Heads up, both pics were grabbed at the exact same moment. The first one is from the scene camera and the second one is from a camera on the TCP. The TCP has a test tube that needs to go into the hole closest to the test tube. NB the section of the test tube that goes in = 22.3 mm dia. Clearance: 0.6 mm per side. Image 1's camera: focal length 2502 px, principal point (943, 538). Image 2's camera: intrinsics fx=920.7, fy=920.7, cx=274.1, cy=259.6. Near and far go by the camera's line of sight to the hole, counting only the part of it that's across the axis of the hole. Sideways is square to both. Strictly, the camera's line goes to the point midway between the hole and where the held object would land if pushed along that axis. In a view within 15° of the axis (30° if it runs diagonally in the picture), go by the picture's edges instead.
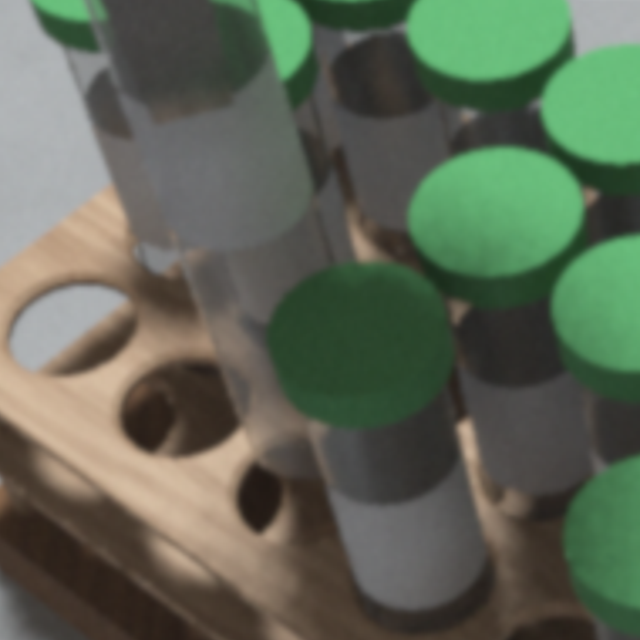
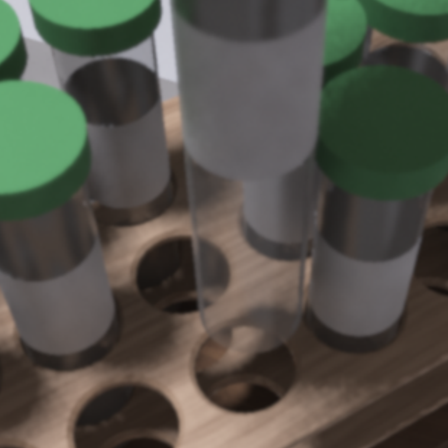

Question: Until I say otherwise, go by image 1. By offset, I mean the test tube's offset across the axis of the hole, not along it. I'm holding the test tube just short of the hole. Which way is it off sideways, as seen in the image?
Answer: Right.
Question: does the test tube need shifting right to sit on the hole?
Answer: no
